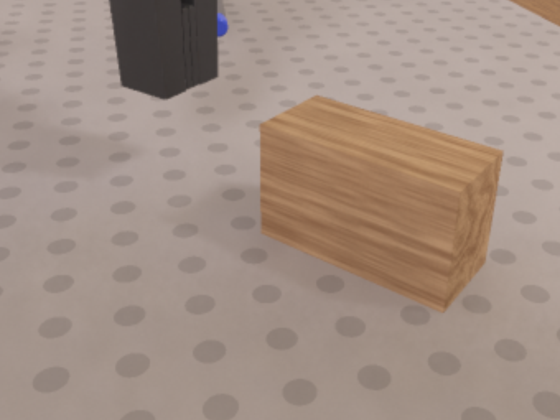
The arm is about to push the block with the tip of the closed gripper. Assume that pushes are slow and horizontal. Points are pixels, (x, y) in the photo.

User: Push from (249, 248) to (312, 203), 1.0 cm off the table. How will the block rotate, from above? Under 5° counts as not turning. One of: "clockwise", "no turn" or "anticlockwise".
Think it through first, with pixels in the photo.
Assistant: In the photo, it goes mostly right.
The center of mass is at (374, 194). Projected to the push's height, it's at (372, 215).
The push's line passes above the center of mass.
Pushing right, above the center of mass, turns it clockwise.
Answer: clockwise
